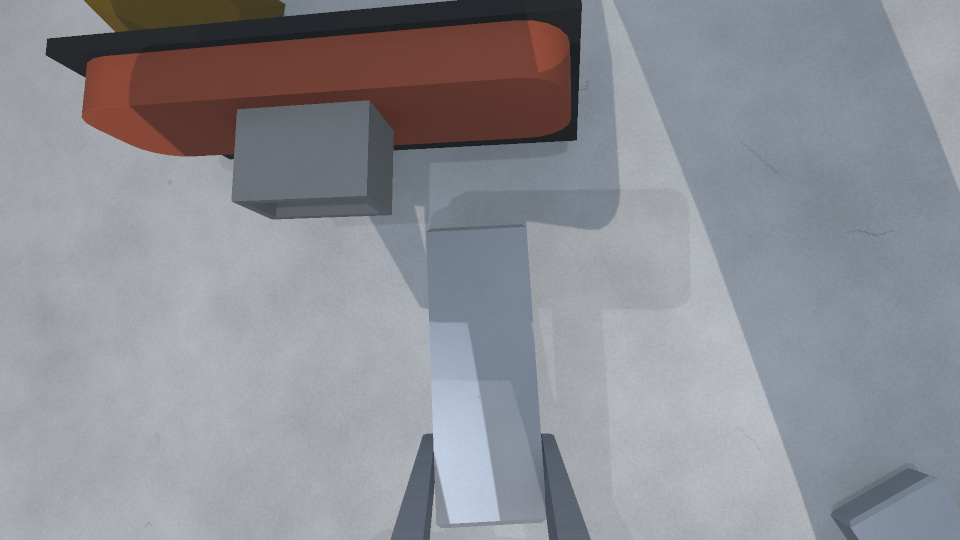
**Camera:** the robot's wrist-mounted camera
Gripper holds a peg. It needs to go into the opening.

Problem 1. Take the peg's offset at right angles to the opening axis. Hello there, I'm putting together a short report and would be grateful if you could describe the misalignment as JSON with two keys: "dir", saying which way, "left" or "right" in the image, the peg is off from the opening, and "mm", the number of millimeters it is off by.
{"dir": "right", "mm": 42.8}
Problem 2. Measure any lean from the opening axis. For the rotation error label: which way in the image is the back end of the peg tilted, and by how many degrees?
Right, 2.5°
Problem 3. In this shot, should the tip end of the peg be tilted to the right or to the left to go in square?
It should be tilted to the right.
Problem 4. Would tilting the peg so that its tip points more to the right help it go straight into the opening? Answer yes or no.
yes
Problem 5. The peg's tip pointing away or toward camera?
away
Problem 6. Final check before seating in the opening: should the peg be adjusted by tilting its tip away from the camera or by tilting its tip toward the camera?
It should be adjusted by tilting its tip 3.5° toward the camera.
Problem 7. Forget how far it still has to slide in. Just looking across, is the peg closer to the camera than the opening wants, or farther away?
farther away
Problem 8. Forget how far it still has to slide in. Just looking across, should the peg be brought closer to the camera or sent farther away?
closer
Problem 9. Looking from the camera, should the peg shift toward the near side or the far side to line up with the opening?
Near side
